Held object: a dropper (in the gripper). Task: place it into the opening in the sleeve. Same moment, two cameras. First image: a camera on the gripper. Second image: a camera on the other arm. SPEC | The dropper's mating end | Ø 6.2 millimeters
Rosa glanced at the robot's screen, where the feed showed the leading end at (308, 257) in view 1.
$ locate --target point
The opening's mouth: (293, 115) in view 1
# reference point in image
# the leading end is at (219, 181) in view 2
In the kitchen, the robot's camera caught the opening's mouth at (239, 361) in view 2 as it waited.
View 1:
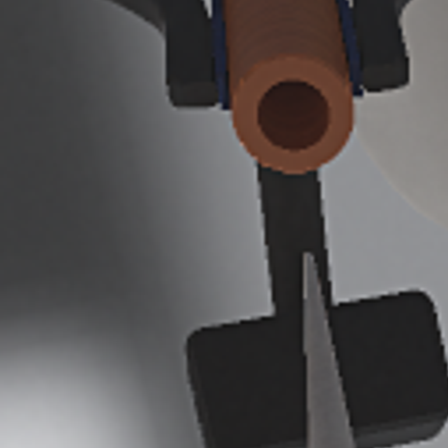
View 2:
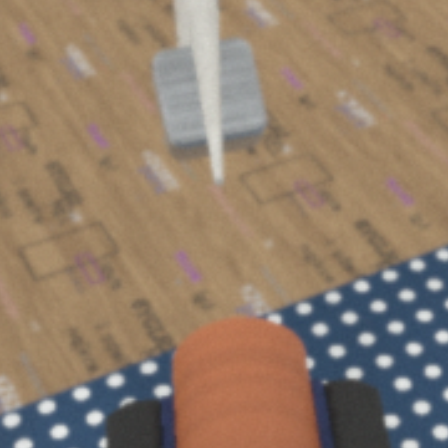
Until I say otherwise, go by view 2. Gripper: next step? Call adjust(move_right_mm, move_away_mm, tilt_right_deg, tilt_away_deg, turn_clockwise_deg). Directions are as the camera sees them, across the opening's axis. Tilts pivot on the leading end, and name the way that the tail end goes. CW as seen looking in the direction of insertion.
adjust(0.4, 0.2, 0, 0, 0)
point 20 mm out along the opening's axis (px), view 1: (303, 195)
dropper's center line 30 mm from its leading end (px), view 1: (327, 414)
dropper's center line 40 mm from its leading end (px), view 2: (203, 25)
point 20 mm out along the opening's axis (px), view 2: (228, 247)
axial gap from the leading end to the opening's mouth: 33.4 mm
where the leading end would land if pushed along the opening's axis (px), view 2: (236, 360)
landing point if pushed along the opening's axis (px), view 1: (291, 117)
